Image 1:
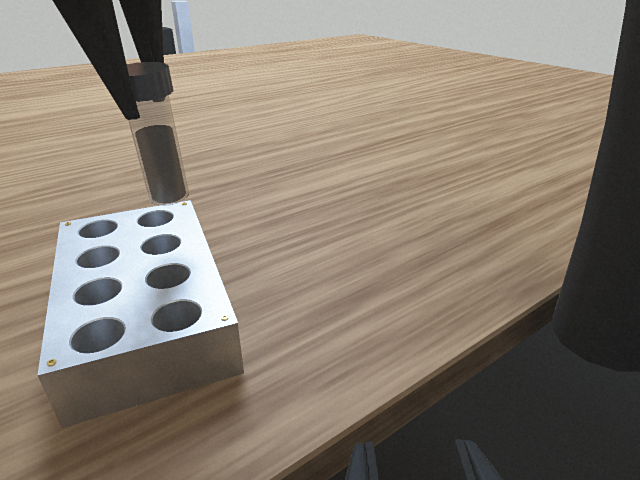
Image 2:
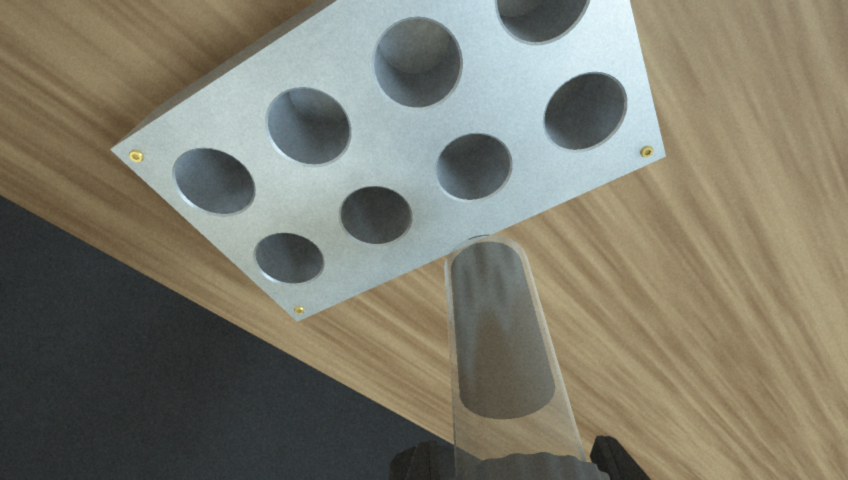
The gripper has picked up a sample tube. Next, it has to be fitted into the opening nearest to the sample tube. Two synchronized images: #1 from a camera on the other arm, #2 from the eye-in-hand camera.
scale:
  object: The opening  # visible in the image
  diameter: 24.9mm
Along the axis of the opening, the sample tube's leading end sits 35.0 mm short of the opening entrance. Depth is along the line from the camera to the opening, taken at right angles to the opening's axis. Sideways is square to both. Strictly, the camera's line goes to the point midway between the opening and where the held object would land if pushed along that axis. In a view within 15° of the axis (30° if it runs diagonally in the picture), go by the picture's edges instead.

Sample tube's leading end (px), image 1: (169, 197)
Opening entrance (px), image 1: (161, 243)
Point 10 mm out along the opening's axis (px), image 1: (158, 230)
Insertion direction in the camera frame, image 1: [0.00, 0.86, 0.52]
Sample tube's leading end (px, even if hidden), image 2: (485, 265)
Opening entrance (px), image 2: (473, 169)
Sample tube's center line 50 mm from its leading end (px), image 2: (512, 425)
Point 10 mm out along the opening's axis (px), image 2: (477, 184)
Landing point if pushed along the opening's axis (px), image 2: (469, 200)
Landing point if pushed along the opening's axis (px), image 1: (178, 245)
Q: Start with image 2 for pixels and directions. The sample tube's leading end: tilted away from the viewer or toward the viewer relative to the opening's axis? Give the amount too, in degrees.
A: Away, 2°
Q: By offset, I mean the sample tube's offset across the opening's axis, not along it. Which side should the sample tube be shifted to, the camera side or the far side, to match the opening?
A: The camera side, 11.7 mm.
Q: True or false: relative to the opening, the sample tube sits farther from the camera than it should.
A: True
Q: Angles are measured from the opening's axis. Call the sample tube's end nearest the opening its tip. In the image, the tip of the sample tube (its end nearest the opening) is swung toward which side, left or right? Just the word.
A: right
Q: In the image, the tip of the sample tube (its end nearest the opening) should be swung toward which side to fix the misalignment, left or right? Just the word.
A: left
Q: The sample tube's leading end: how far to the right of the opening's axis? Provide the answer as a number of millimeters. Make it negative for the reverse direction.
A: -3.8
